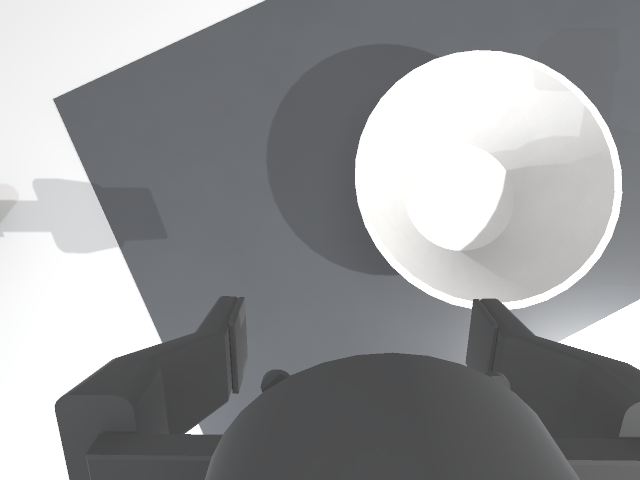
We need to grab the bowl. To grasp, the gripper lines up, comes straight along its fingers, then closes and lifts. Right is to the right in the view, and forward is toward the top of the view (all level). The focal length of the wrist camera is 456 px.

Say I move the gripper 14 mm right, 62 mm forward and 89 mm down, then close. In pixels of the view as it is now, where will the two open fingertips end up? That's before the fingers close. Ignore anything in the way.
(307, 187) and (434, 188)

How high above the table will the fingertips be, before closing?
40 mm

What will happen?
It swings in the fingers, since they grip too far from its center of mass.
